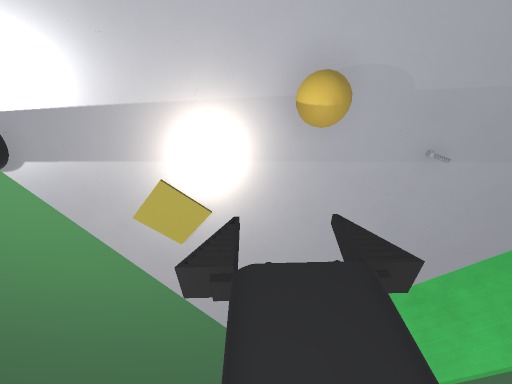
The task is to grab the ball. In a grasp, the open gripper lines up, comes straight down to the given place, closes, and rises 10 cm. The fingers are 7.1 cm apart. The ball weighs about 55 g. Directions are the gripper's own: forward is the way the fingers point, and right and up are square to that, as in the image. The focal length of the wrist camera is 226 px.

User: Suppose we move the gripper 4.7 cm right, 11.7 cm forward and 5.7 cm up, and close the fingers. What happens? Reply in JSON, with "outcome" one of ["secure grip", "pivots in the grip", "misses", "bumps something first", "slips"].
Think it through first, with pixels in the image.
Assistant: Open fingertips: (285, 109) and (351, 107)
Their height above the table: 2.3 cm
Way in: clear.
The fingers overlap it by 3.2 cm from their tips.
Width at the pads: 5.4 cm
Once gripped, the pads press on it about 10° from head-on.
Weight: about 55 g
Center of mass: (323, 99), 1.0 cm horizontally from the middle of where it's gripped
The pads can hold that.
Answer: {"outcome": "secure grip"}
